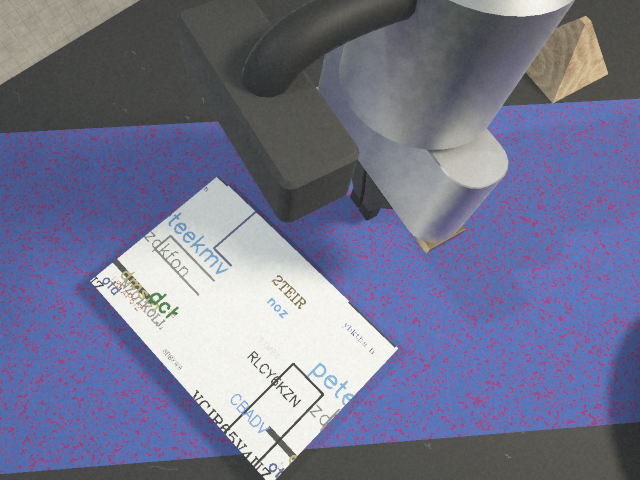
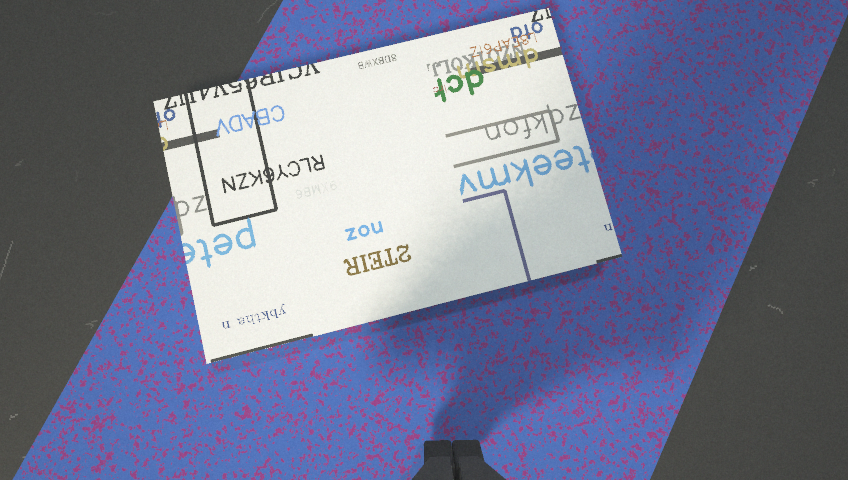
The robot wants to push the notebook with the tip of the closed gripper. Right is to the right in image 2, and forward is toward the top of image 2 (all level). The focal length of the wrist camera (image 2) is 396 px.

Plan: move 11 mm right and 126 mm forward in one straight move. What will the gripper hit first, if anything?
The notebook

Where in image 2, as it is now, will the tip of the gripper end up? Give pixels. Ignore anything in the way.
(479, 99)

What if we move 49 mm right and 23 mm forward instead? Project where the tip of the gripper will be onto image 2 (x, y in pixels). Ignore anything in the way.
(592, 380)

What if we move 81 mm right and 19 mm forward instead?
(682, 393)
